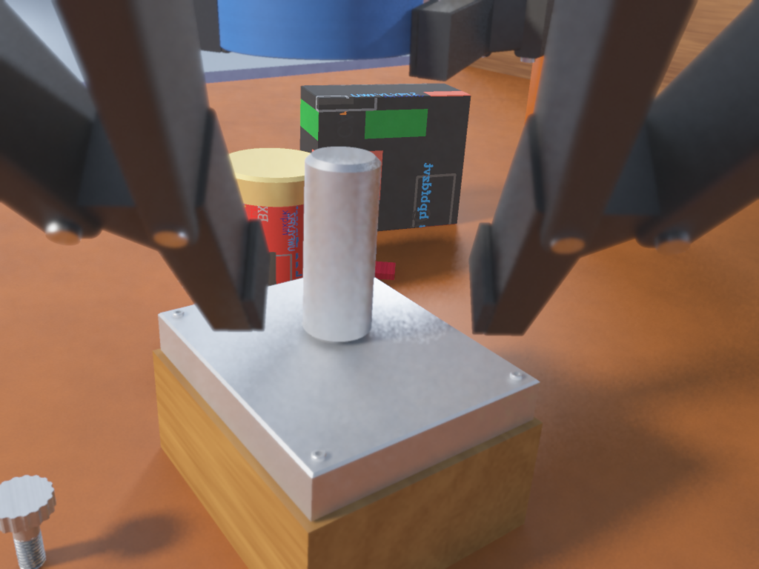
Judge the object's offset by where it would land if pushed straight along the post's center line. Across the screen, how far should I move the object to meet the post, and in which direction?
7.3 mm to the right
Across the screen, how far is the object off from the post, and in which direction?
7.3 mm to the left
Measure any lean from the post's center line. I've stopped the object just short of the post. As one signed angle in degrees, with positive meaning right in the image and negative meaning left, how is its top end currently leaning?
-2°
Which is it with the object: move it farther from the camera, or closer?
Move it farther from the camera, 16.6 mm.
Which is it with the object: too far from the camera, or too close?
Too close to the camera, 16.6 mm.
